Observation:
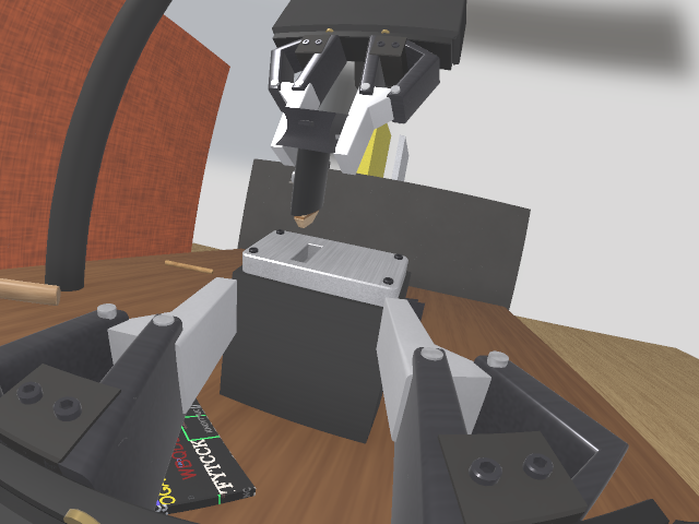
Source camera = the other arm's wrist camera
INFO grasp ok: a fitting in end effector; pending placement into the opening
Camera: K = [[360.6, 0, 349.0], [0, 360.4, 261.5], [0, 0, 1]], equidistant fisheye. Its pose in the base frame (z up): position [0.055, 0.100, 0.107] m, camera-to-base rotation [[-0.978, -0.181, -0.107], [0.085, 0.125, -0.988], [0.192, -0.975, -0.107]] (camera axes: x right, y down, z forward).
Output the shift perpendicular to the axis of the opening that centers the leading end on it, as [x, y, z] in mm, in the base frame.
[-2.0, 4.7, -1.3]
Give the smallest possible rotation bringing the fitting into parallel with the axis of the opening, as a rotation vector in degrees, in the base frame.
[-1, 2, -1]
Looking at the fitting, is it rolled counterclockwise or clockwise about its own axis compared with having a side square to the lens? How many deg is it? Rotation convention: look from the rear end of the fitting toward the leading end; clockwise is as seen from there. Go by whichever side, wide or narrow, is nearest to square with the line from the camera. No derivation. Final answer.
Clockwise, 20 degrees
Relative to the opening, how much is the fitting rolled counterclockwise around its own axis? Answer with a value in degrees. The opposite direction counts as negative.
0
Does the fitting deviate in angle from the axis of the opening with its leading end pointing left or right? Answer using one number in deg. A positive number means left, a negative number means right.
+2
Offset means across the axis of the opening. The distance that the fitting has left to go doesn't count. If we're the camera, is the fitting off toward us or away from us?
away from us
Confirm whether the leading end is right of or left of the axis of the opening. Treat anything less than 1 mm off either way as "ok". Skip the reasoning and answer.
Left
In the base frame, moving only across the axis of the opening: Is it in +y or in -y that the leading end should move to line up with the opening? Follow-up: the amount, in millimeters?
+y, 4.7 mm
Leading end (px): [305, 224]
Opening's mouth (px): [307, 252]
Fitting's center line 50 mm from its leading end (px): [318, 127]
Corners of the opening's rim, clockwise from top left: [290, 259], [308, 243], [322, 246], [305, 262]
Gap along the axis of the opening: 13.5 mm
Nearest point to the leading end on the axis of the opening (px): [308, 228]
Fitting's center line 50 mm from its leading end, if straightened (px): [314, 127]
